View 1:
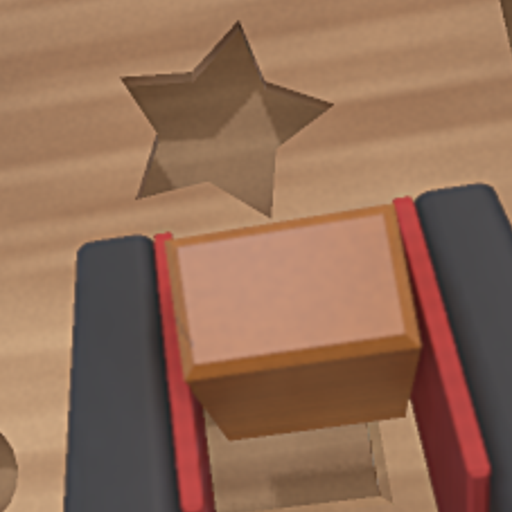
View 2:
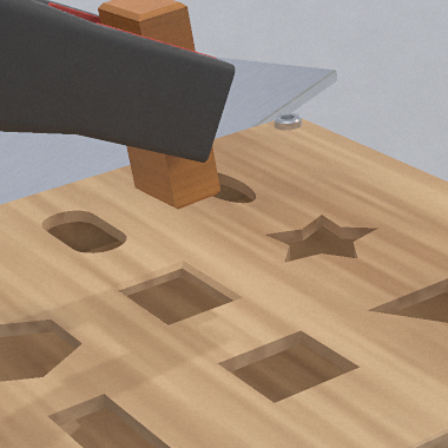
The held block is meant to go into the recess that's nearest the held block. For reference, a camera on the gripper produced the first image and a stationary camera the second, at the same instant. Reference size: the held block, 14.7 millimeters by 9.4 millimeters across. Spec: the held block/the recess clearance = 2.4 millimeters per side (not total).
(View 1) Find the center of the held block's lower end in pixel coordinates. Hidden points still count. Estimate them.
[307, 376]
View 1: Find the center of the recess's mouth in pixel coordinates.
[267, 435]
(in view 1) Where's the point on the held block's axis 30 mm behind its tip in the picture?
[291, 305]
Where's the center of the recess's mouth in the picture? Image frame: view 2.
[175, 291]
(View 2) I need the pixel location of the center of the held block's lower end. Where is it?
[178, 193]
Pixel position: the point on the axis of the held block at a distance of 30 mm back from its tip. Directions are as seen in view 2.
[146, 31]
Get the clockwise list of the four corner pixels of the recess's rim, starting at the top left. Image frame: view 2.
[117, 286], [181, 263], [235, 297], [169, 321]
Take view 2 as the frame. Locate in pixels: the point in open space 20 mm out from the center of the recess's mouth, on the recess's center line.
[163, 193]
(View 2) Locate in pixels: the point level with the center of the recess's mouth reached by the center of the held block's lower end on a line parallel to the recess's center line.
[190, 297]
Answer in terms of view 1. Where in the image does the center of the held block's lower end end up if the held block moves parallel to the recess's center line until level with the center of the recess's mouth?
[306, 421]
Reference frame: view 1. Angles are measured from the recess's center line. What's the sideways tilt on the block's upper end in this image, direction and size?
Left, 2°
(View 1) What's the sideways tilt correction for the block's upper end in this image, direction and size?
Right, 2°
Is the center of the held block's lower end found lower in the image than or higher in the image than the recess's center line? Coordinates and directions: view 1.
higher
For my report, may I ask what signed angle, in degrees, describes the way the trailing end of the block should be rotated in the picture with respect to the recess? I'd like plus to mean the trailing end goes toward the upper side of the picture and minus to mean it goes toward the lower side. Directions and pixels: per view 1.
+3°
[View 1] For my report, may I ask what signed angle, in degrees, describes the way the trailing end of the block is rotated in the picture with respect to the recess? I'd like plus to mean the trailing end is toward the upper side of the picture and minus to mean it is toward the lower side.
-3°
